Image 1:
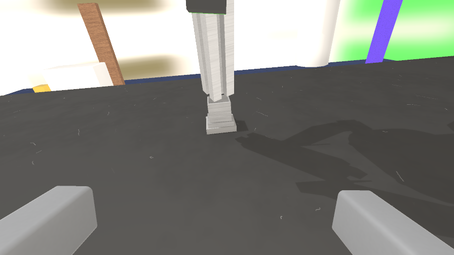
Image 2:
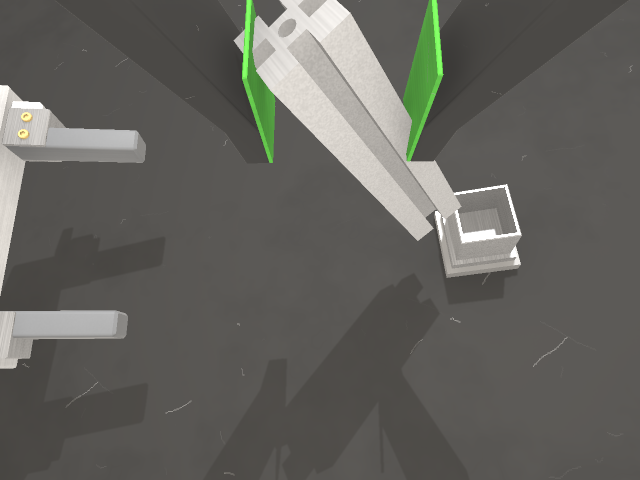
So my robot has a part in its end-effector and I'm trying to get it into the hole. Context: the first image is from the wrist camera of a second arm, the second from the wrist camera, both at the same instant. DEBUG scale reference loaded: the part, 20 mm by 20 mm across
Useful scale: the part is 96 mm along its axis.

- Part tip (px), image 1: (218, 92)
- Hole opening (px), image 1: (218, 99)
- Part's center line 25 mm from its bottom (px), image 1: (216, 65)
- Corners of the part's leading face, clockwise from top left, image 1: (202, 90), (221, 83), (234, 93), (214, 101)
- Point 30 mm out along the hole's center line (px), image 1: (215, 69)
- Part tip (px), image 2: (423, 205)
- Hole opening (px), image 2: (484, 213)
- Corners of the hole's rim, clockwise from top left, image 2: (454, 195), (504, 187), (517, 232), (464, 240)
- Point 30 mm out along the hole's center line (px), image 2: (498, 176)
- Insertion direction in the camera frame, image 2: [0.19, 0.36, 0.91]
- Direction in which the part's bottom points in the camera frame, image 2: [0.48, 0.30, 0.82]
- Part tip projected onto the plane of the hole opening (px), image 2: (422, 221)
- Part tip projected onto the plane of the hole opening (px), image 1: (219, 108)
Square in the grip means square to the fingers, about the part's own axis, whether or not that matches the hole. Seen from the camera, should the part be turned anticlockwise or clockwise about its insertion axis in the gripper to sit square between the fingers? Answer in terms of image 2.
Clockwise
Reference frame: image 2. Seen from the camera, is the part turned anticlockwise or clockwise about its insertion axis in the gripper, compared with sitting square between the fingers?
Anticlockwise
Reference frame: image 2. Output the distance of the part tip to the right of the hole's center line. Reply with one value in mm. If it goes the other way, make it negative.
-23.2
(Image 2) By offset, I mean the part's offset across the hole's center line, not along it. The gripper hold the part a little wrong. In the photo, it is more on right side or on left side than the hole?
Left side
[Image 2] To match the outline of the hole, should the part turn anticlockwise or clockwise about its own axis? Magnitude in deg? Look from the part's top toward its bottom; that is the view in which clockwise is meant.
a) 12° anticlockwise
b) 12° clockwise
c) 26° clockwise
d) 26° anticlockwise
c
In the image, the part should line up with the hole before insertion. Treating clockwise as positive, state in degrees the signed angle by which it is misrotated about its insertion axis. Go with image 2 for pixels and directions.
-26°
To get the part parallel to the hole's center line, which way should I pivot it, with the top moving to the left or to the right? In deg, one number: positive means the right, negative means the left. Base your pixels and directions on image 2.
16
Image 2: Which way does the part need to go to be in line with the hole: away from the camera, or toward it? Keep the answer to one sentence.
It needs to go away from the camera.
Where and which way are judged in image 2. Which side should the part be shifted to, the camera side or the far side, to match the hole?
The far side, 8.9 mm.
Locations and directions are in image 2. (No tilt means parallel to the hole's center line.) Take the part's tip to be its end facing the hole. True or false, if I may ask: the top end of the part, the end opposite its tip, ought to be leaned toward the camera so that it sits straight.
False
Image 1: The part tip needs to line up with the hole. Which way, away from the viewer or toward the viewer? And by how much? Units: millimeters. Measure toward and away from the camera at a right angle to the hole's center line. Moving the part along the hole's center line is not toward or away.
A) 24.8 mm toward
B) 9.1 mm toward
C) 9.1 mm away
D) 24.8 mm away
D
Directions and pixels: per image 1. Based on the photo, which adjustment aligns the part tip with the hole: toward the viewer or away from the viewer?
Away
